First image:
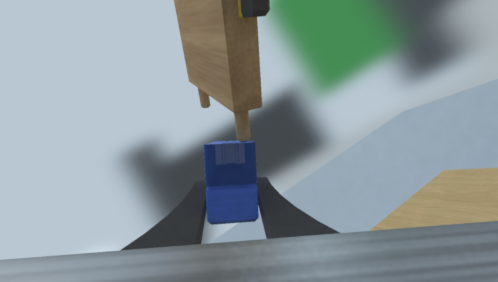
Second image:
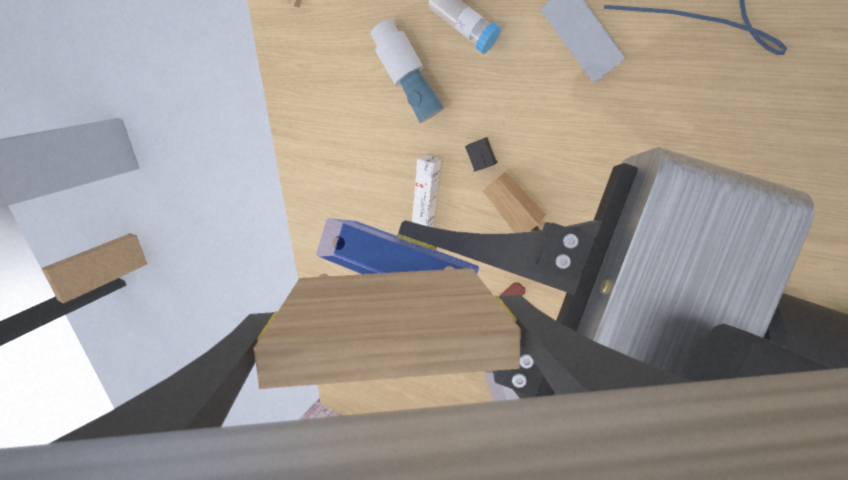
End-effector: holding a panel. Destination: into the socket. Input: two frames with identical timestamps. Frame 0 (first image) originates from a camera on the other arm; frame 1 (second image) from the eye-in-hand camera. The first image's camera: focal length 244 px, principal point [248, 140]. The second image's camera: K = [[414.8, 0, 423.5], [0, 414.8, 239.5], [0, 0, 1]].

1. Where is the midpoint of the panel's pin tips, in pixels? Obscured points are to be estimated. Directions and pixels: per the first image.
[221, 120]
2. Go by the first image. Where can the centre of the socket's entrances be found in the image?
[229, 141]
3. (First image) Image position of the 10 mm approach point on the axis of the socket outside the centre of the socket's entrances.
[228, 117]
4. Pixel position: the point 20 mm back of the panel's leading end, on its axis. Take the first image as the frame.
[214, 68]
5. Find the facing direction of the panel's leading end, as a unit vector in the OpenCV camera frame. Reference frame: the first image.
[0.08, 0.89, 0.44]
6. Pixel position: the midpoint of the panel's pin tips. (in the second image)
[387, 275]
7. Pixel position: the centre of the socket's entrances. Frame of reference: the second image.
[388, 262]
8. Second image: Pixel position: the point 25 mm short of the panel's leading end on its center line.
[388, 301]
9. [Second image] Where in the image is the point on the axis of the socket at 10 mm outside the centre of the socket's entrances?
[377, 263]
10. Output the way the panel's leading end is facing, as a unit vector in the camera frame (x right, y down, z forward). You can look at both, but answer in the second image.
[-0.10, -0.21, 0.97]
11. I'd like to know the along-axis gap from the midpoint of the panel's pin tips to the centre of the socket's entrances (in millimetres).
8.6
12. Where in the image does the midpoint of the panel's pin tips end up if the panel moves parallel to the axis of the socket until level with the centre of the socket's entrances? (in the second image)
[396, 273]
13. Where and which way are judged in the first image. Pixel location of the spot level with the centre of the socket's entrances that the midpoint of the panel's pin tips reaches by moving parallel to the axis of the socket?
[222, 142]
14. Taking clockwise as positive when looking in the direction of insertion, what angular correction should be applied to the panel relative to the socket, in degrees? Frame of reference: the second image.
20°
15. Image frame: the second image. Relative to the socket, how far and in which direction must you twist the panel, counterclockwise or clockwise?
Twist it 20° clockwise.
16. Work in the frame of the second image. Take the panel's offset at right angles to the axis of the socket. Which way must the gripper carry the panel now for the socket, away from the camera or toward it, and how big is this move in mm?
Away from the camera, 2.2 mm.
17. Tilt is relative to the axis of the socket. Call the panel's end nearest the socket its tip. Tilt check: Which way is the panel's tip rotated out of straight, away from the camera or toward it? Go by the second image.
The tip is rotated 20° away from the camera.
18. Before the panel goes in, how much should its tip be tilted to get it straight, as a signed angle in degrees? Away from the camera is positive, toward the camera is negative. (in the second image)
-20°
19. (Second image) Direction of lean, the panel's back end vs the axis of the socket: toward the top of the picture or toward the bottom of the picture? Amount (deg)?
16° down
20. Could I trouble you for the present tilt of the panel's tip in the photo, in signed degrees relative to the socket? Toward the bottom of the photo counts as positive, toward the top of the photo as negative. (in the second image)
-16°
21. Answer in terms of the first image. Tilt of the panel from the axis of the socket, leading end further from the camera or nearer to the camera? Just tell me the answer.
further
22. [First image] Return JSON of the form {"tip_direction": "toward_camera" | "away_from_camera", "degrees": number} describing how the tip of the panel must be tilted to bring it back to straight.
{"tip_direction": "toward_camera", "degrees": 25}
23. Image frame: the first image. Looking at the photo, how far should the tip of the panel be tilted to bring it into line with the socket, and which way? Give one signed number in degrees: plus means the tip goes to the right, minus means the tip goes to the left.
-5°
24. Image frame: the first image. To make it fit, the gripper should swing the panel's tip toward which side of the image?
Left
